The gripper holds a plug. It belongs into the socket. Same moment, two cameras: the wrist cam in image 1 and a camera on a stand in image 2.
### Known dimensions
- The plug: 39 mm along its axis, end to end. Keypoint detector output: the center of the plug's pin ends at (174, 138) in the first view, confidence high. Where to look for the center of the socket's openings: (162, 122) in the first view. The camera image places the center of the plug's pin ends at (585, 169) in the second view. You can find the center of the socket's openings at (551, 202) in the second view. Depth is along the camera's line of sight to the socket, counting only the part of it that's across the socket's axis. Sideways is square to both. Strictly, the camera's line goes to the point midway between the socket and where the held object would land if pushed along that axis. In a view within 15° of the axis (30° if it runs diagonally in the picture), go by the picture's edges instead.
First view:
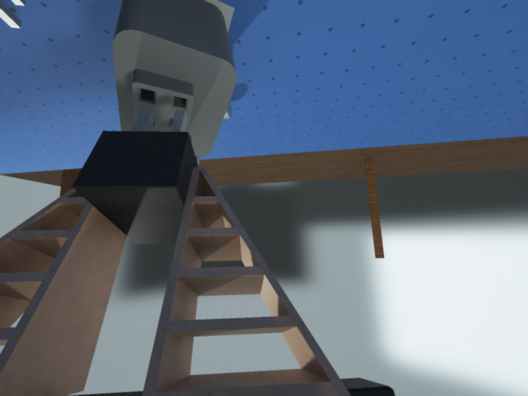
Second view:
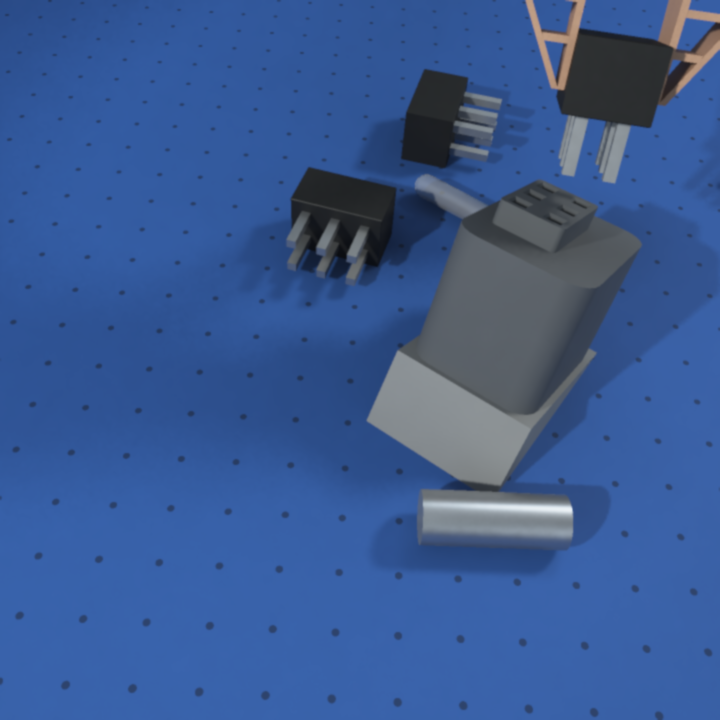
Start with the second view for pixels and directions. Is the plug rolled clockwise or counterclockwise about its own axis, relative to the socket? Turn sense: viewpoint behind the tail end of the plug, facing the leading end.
counterclockwise
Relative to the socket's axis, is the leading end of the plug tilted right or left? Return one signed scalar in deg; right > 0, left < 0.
9.6
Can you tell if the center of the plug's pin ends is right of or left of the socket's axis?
right
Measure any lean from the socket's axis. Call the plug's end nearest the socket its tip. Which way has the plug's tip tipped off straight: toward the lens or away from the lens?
Toward the lens, by 4.4°.
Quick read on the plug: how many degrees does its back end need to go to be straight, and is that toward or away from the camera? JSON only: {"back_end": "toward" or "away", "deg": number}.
{"back_end": "toward", "deg": 4.4}
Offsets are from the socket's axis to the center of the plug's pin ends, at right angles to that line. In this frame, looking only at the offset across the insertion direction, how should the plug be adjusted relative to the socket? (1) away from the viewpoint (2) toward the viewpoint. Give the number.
2
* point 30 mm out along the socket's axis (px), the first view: (160, 177)
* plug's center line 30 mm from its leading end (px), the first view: (157, 199)
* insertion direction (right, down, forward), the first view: [-0.19, -0.86, 0.47]
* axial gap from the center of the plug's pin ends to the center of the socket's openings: 12.8 mm
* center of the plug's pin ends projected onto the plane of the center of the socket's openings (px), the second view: (568, 206)
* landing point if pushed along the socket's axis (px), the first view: (174, 117)
